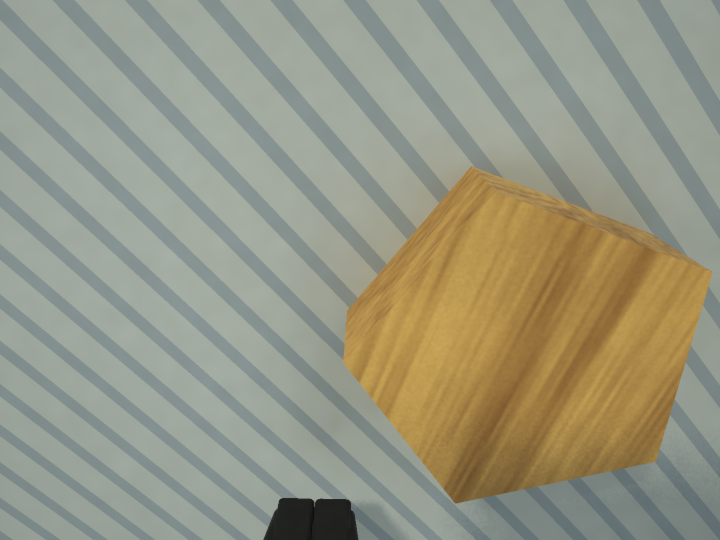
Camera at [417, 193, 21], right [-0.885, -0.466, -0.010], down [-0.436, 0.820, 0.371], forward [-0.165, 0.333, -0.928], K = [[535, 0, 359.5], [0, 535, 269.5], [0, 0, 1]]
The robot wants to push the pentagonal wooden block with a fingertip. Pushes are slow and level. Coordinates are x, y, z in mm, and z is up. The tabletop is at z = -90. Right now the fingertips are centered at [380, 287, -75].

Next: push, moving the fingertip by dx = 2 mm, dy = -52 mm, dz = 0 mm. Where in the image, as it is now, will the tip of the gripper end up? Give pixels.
[419, 340]

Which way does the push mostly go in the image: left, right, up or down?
up

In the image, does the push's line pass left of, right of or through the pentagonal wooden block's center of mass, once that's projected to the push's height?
Left of it

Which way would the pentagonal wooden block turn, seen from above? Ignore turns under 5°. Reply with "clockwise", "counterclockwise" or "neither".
clockwise

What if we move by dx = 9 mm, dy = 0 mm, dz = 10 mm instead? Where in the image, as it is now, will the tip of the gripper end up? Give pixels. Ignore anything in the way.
[272, 535]

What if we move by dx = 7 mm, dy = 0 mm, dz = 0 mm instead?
[290, 503]

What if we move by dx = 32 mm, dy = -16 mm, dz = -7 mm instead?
[224, 394]

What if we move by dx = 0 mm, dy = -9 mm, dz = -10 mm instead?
[333, 459]

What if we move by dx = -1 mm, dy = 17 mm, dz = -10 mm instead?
[292, 528]

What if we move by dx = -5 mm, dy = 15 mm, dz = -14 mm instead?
[310, 516]
